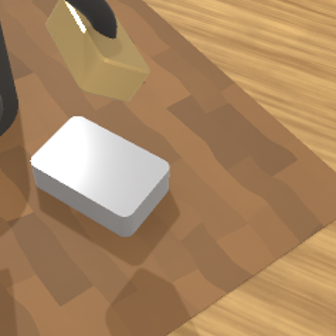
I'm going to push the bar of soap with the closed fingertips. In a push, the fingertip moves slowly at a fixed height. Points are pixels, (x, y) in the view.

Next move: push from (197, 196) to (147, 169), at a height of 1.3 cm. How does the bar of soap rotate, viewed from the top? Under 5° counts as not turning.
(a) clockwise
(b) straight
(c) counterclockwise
c

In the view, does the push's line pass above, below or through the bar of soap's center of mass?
Above it

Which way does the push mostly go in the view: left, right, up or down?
left
